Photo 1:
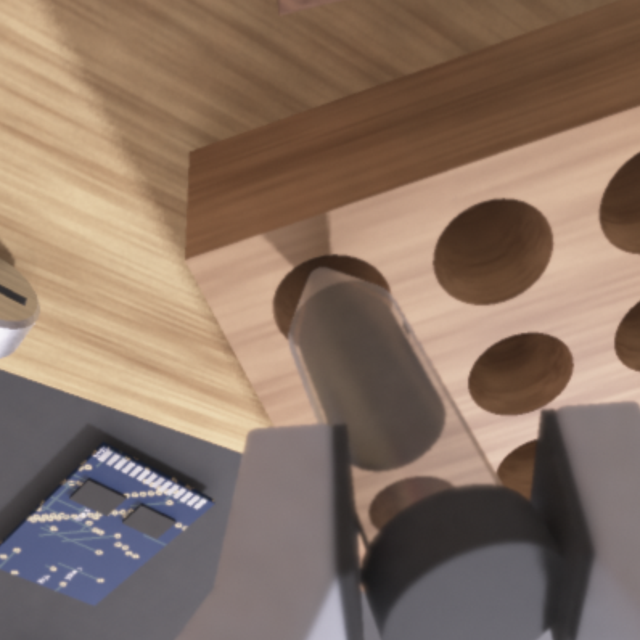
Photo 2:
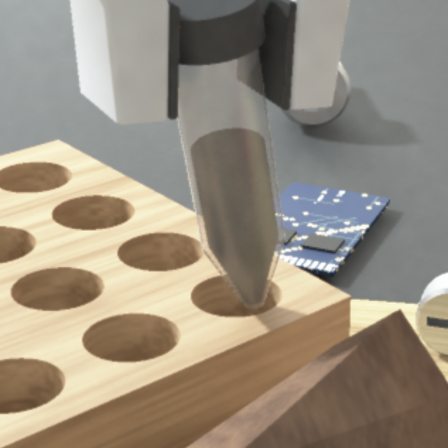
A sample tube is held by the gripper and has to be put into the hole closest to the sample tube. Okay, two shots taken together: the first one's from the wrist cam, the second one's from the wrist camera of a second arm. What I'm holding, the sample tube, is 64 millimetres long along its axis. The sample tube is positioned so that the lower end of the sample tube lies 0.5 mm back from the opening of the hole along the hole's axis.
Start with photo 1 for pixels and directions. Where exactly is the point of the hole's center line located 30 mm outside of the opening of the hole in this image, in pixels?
(355, 441)
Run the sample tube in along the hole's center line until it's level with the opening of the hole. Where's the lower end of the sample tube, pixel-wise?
(321, 277)
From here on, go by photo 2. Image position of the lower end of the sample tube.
(254, 303)
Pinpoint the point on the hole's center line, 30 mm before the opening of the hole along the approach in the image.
(233, 157)
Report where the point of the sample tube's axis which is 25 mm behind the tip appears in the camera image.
(236, 195)
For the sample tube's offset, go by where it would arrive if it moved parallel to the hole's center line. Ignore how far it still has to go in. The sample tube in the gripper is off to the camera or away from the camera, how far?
To the camera, 4.4 mm.
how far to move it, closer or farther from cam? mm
farther, 4.4 mm
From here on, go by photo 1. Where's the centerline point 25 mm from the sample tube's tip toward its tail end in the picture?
(367, 377)
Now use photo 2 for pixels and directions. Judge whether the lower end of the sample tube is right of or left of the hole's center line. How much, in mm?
3.5 mm right
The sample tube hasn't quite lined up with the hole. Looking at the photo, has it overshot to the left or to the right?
It has overshot to the right.
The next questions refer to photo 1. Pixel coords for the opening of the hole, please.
(332, 306)
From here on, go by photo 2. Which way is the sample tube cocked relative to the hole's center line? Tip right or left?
Right
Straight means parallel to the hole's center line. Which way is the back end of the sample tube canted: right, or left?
It's canted left.
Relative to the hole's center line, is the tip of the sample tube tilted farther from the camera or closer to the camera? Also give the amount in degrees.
5.8° farther
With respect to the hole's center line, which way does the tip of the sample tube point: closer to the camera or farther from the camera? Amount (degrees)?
5.8° farther
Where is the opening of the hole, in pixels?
(236, 294)
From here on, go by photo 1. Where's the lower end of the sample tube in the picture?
(321, 279)
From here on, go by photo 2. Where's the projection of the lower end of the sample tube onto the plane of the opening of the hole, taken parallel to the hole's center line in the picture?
(254, 305)
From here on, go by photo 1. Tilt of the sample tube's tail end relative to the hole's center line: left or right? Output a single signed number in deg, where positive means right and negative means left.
8.9
